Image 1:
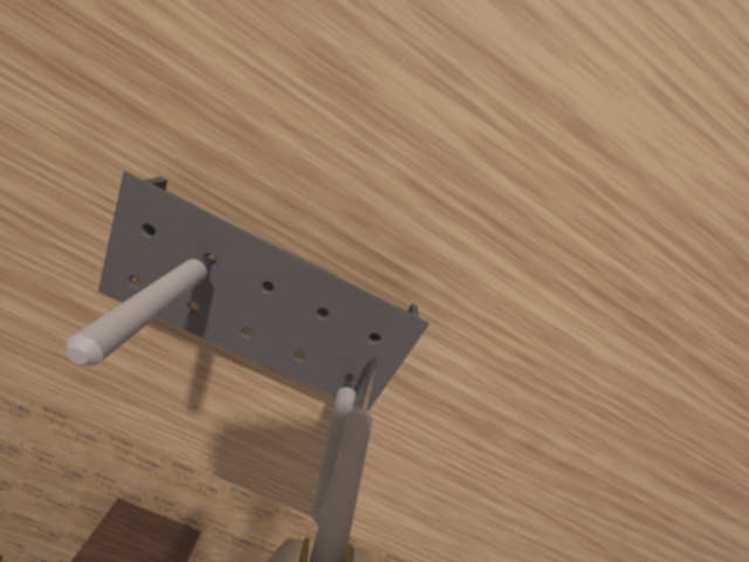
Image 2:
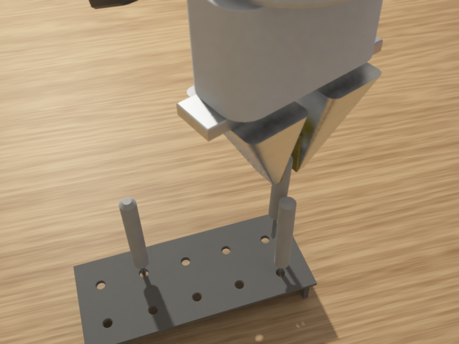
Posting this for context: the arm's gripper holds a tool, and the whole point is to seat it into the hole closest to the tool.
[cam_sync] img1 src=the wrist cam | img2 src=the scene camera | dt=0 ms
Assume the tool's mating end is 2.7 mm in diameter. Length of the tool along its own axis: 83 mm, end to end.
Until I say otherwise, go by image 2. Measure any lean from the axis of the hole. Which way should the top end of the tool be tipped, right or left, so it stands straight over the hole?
It should be tipped left.

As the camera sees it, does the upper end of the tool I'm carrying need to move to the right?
No

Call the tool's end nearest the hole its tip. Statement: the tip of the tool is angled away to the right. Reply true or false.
false

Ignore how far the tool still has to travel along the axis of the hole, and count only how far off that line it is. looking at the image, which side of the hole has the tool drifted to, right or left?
right

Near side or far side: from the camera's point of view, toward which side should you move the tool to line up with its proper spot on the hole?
Far side

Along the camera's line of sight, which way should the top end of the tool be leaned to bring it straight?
Away from the camera

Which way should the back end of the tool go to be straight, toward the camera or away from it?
Away from the camera, by 10°.
